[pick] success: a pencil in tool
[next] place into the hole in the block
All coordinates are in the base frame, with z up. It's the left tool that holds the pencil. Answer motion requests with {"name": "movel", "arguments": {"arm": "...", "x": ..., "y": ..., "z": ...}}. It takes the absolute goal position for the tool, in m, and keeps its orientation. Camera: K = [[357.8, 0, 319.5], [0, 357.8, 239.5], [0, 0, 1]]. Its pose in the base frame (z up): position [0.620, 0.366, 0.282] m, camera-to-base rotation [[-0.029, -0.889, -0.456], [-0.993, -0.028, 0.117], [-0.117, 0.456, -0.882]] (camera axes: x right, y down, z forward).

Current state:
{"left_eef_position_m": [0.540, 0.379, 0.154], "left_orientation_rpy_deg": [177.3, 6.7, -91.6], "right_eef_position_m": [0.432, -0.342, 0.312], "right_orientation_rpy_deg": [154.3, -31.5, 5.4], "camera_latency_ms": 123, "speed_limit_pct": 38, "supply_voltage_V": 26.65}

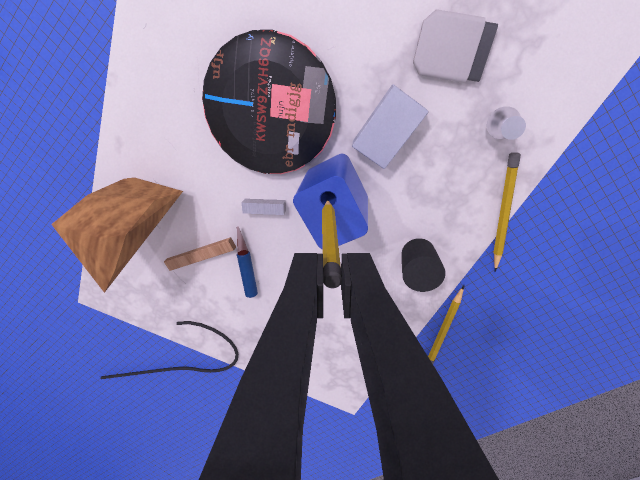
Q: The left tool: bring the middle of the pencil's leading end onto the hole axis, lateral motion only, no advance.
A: {"name": "movel", "arguments": {"arm": "left", "x": 0.540, "y": 0.379, "z": 0.154}}

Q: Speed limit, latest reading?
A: 38%
